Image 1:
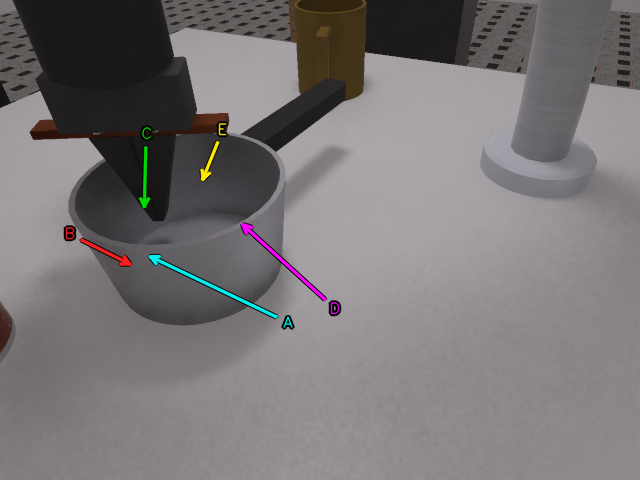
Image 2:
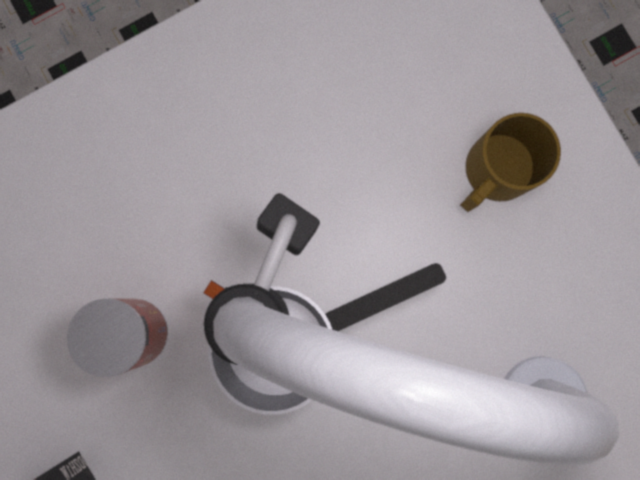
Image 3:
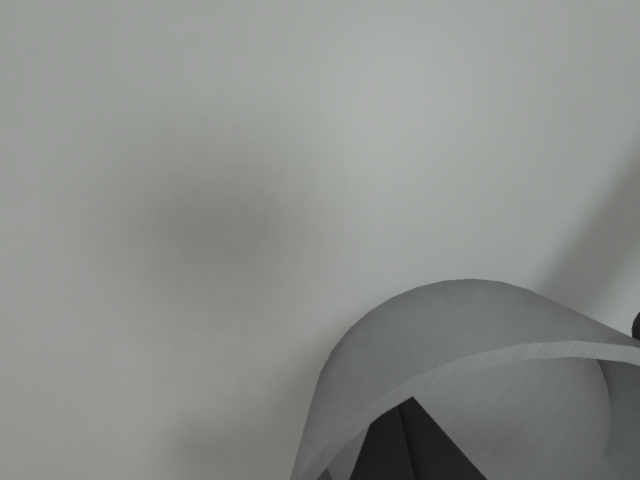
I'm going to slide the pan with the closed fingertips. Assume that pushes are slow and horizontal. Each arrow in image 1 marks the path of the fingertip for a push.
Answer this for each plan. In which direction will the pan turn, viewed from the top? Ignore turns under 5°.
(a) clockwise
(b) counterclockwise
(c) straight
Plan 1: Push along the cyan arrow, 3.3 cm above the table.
a
